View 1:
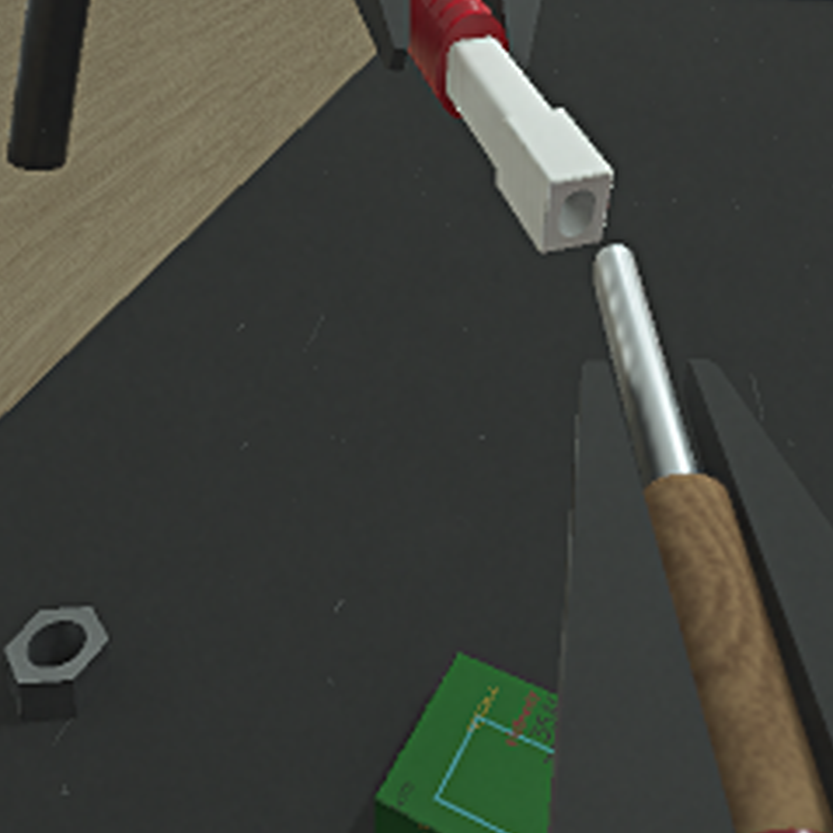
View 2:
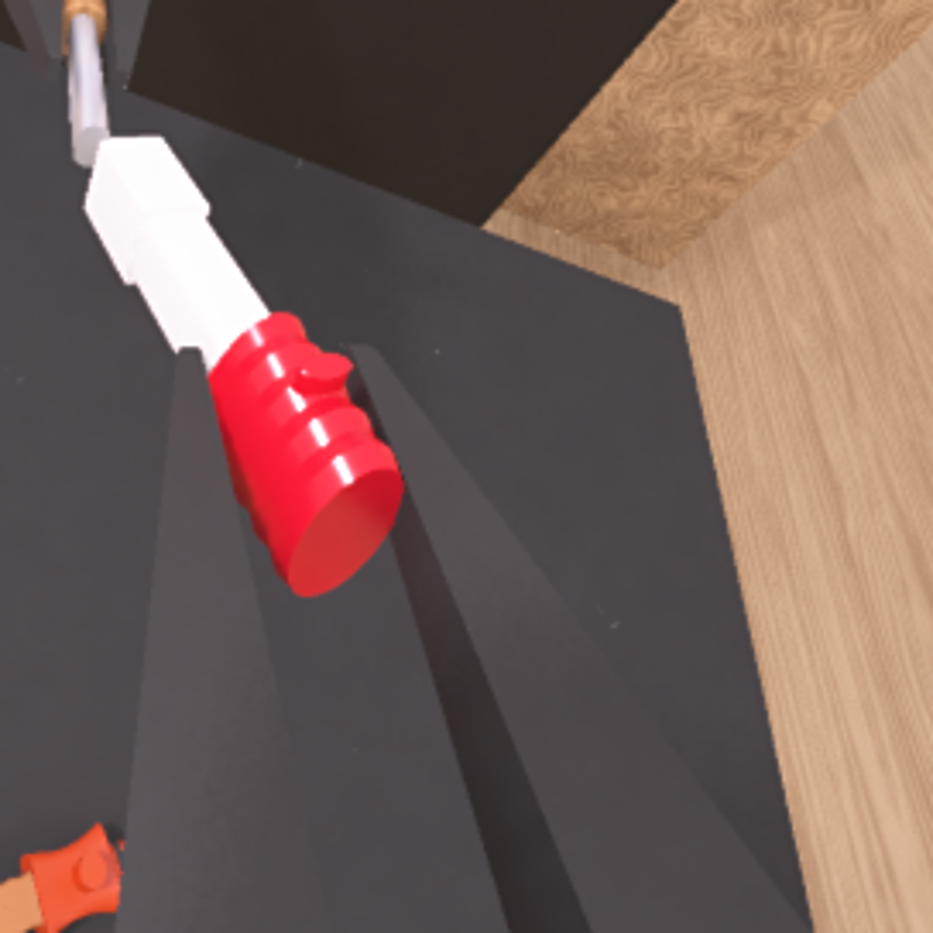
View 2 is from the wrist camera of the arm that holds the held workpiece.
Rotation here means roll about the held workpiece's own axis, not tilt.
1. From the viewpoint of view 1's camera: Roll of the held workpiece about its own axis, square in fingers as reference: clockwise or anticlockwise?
Anticlockwise
